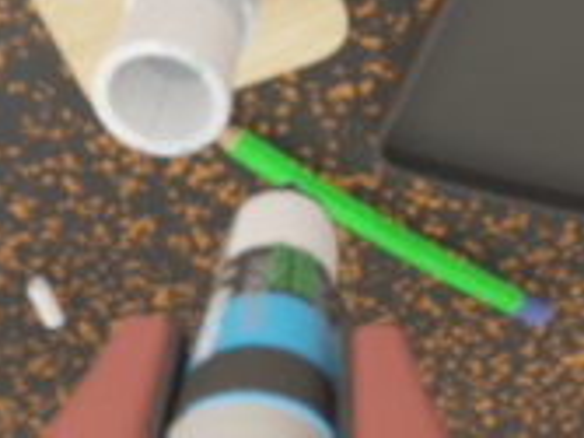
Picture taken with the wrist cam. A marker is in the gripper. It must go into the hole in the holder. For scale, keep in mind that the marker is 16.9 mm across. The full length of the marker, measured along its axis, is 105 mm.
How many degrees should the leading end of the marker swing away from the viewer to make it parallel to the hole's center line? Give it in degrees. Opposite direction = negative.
-18
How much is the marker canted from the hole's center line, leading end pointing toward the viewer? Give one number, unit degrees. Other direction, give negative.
-18
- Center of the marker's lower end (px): (290, 182)
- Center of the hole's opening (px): (159, 101)
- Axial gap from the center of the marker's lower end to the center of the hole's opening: 1.44 cm
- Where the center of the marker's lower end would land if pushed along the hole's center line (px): (293, 142)
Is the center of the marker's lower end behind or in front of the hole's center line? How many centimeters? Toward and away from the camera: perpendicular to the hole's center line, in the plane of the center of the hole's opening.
0.32 cm behind
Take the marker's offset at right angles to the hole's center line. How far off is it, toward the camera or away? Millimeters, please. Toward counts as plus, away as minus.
-3.2 mm
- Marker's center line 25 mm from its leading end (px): (284, 227)
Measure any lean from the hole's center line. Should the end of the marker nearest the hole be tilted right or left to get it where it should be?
left
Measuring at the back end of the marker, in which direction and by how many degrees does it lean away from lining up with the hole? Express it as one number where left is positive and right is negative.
+3°
